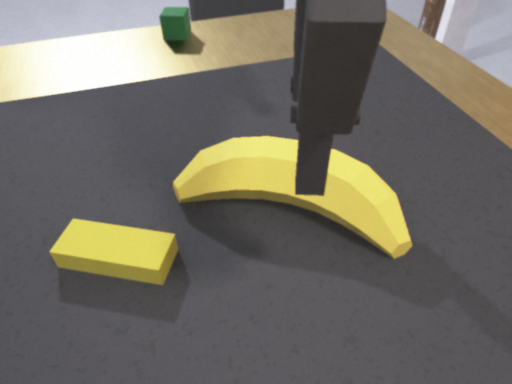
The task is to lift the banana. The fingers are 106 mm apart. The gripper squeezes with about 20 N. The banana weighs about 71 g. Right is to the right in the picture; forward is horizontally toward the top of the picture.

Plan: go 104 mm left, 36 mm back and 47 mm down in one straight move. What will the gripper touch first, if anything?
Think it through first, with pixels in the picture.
Path of the gripper's tip: (305, 103) to (82, 233)
Height above the table: 59 mm to 12 mm
Nothing is in the way.
Answer: Nothing
